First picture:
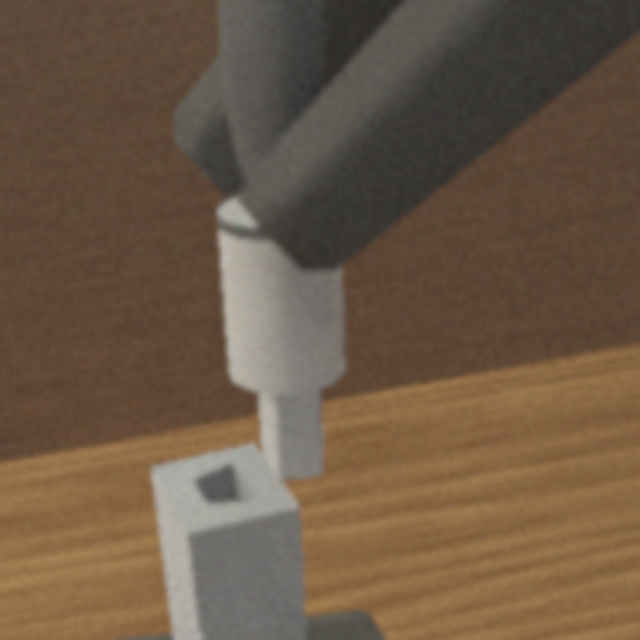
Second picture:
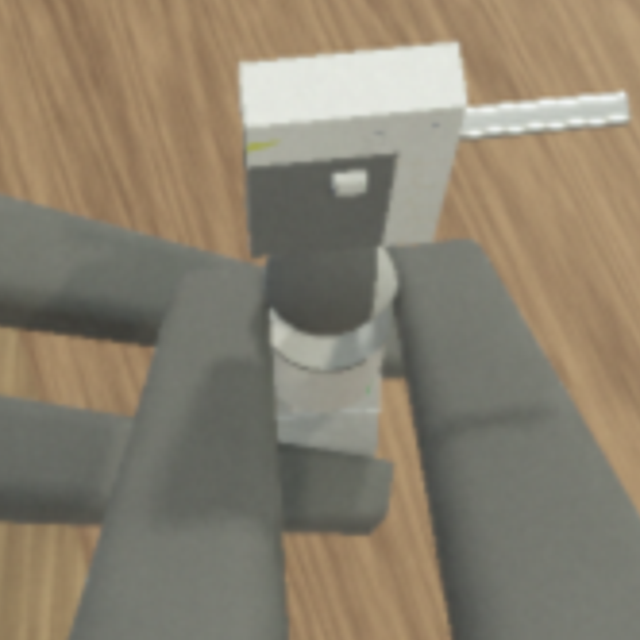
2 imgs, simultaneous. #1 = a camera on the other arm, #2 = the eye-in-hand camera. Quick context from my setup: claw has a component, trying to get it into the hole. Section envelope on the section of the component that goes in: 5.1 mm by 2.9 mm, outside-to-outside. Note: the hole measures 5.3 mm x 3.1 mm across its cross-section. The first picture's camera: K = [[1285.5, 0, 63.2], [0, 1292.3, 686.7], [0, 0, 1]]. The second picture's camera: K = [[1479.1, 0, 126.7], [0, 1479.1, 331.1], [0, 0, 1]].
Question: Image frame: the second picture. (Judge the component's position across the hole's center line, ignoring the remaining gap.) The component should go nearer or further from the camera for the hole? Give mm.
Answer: Further, 4.7 mm.

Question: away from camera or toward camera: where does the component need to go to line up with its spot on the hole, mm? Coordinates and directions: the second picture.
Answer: away from camera, 4.7 mm

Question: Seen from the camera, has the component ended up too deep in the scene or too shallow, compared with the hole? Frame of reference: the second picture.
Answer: Too shallow

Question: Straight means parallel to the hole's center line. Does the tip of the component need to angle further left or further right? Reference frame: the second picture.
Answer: Further right
